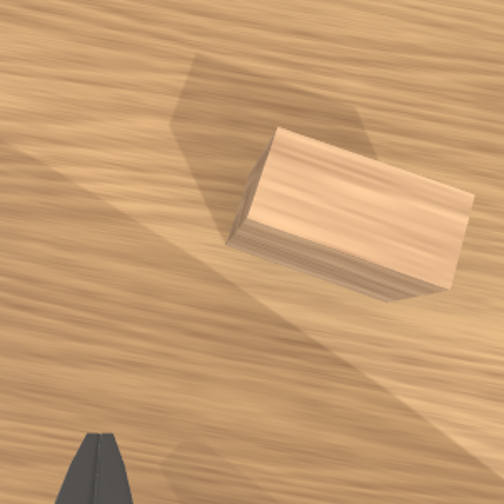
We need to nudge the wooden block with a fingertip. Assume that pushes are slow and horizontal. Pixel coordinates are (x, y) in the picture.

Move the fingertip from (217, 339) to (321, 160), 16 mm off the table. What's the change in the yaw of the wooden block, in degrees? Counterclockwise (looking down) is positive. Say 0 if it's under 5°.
-56
